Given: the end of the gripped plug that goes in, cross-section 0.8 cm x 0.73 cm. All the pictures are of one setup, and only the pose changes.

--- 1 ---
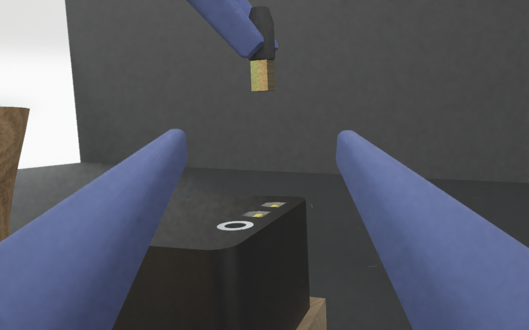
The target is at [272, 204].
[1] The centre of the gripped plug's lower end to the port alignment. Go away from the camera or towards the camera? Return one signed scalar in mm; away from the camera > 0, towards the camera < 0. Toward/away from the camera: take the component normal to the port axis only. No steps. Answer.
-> -5.9

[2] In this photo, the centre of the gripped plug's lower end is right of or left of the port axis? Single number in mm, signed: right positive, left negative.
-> -1.7

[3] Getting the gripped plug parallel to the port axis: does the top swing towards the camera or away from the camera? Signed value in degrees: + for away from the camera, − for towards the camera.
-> 4

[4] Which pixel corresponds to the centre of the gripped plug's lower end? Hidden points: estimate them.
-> [262, 91]

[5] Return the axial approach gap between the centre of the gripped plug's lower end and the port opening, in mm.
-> 44.5 mm

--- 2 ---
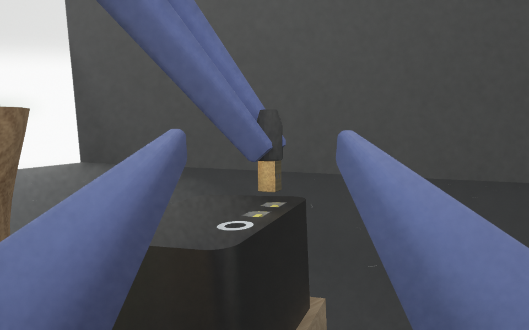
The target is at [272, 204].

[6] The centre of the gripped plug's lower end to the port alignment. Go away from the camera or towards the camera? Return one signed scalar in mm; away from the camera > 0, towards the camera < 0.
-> 0.9

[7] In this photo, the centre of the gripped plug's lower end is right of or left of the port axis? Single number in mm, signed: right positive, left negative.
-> -1.1

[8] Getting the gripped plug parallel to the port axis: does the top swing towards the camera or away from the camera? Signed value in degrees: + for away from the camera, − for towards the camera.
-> -3

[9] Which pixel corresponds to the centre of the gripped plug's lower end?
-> [269, 191]

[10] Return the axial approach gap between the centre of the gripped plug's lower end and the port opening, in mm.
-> 5.6 mm

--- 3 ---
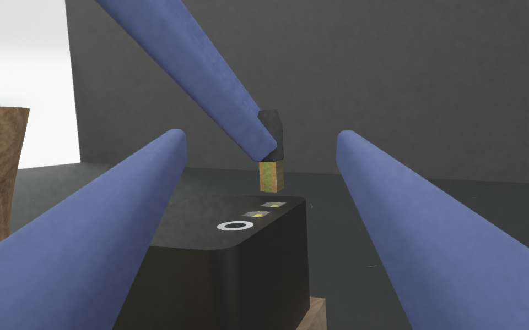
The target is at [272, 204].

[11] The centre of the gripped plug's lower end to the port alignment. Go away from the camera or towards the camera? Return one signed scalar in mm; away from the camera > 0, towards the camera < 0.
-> 0.0

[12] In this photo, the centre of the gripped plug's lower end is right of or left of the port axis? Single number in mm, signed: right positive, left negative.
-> -0.1

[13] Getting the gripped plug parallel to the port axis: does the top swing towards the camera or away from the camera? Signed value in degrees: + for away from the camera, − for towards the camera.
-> 0

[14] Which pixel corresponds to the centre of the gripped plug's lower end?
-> [271, 190]

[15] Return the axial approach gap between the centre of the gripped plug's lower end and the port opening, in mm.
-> 5.6 mm

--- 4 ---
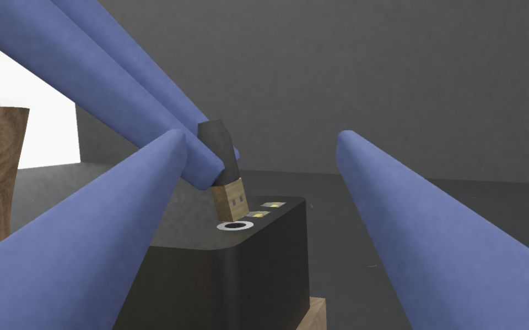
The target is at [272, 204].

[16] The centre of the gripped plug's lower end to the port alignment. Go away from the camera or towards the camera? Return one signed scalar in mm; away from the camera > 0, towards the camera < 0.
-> 31.3

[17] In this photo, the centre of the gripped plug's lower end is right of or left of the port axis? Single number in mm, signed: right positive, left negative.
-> -14.1

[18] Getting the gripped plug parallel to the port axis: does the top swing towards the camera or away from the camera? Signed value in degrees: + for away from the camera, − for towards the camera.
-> 4

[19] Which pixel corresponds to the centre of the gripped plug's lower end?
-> [233, 217]

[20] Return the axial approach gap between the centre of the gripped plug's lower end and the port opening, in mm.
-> 2.7 mm

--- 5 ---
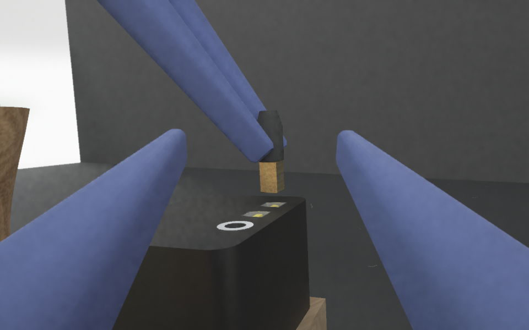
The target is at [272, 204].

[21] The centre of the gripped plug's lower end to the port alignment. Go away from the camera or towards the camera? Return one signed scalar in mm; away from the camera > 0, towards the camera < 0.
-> 0.0

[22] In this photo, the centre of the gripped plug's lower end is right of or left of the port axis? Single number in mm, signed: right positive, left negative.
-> 0.0

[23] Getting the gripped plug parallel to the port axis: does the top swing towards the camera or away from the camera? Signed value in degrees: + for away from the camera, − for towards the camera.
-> 0

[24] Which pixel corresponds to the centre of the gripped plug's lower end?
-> [272, 191]

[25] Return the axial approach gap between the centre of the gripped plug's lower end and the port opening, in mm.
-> 5.3 mm
